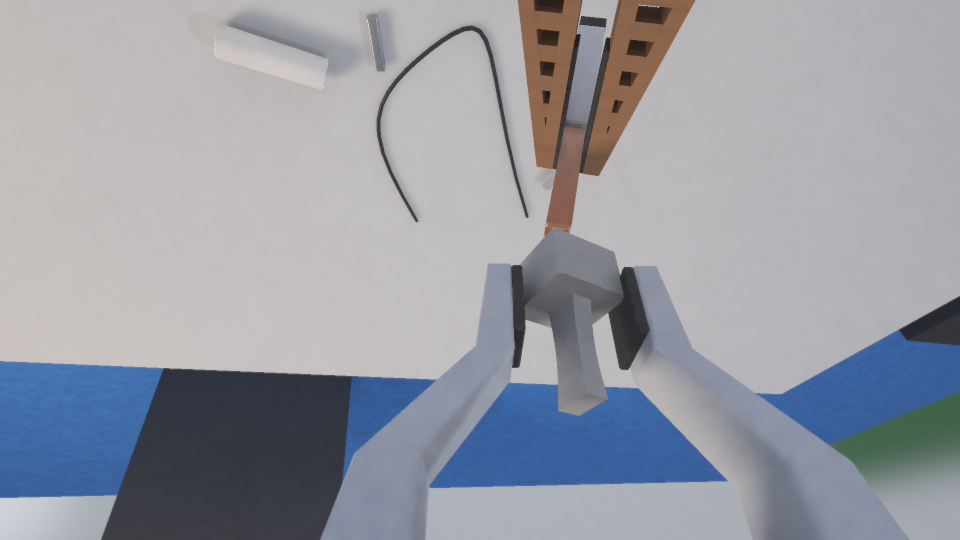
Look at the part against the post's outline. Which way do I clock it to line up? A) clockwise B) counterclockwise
B
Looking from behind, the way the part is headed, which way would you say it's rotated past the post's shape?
Clockwise.
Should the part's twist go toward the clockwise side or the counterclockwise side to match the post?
counterclockwise
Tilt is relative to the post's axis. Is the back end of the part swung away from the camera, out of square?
No
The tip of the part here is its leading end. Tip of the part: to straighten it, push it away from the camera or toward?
Toward
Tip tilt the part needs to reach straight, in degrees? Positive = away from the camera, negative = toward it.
-2.0°
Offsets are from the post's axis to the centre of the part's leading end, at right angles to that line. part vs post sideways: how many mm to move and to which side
2.4 mm, left
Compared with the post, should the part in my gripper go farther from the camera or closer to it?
It should go farther from the camera.
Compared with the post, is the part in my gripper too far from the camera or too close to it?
It's too close to the camera.
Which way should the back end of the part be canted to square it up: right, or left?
It should be canted left.
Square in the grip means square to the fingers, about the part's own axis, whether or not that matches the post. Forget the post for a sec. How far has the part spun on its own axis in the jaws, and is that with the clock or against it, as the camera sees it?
27.1 degrees with the clock
